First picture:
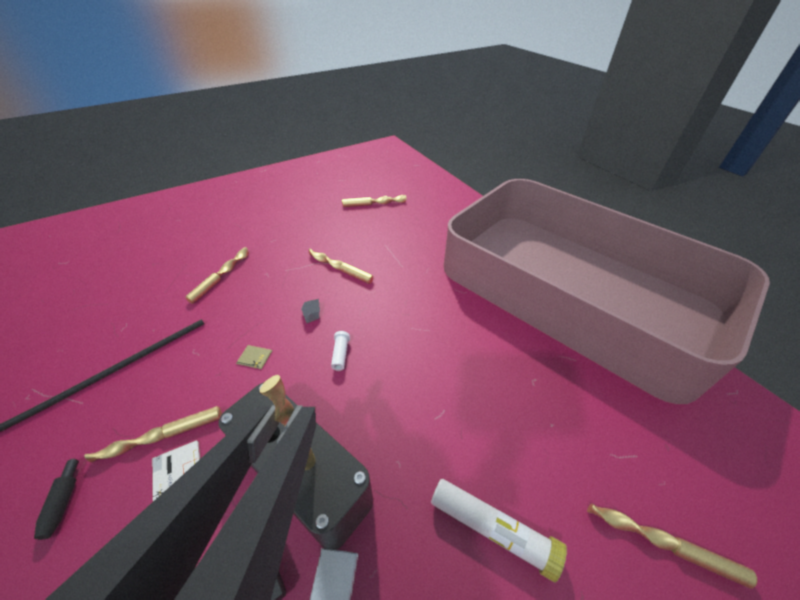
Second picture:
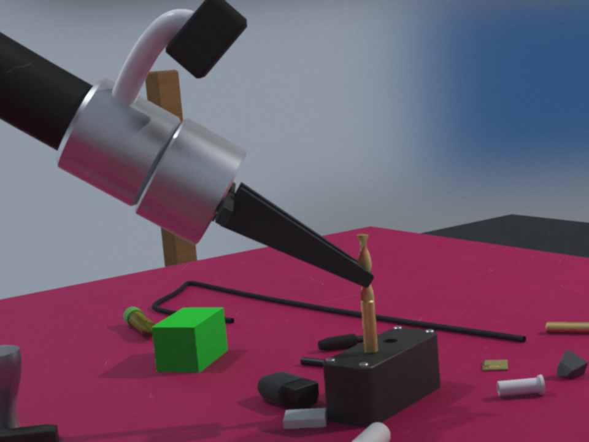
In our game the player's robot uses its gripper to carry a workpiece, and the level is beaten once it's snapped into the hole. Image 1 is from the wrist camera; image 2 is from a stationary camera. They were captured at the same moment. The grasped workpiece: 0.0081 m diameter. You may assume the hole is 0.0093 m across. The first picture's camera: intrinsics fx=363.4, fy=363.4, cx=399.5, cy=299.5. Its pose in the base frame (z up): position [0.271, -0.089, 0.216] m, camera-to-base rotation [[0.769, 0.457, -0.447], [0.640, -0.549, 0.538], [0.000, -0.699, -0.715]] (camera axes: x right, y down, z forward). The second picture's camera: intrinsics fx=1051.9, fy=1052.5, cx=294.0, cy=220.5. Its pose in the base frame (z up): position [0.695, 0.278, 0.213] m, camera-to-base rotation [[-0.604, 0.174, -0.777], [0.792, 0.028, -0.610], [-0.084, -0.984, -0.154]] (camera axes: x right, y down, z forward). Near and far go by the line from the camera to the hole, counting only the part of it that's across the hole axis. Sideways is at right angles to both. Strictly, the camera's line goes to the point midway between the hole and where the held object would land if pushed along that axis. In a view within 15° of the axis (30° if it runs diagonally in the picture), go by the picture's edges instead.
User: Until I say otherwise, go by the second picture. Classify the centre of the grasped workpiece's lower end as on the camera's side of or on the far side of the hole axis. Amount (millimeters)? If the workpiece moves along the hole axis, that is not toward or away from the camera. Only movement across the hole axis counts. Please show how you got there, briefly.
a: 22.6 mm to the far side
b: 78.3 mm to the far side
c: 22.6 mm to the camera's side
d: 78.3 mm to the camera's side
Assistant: The second picture: lower end at (371, 352), hole at (390, 340)
The first picture: lower end at (307, 462), hole at (270, 433)
Let g be the gap along the axis, d the offset away from the second picture's camera, and s the offset to the right in the second picture
s ≈ -11.9 mm
In the second picture it looks -6.0 mm out along the axis: 0.96 g + 0.27 d = -6.0
In the first picture it looks 7.6 mm across the axis (right is positive): -0.71 d + 0.71 s = 7.6
Solving: g = 0.1 mm, d = -22.6 mm
=> c
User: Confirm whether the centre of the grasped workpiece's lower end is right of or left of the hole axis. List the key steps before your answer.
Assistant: Lower end at (371, 352), hole at (390, 340)
Gap along the axis ≈ 0.2 mm
Pushed straight in, it lands at (371, 352)
Its miss has a component of 19.7 px left
Scale that way ≈ 1.65 px/mm
Offset = 19.7 / 1.65 = 11.9 mm
=> Left
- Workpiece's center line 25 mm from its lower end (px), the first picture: (297, 440)
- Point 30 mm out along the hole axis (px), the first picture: (254, 405)
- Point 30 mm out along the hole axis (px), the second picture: (386, 293)
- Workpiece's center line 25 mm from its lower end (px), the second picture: (368, 311)
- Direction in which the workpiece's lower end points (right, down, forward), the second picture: [0.08, 0.98, 0.15]
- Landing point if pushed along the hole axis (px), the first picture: (307, 462)
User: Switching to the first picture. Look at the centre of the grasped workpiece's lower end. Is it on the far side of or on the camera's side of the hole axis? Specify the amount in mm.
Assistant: 24.1 mm to the camera's side
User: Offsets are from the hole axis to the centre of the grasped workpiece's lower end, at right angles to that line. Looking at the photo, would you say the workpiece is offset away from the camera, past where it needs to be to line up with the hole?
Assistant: No
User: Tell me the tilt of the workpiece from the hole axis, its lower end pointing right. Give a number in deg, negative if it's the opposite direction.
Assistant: 0
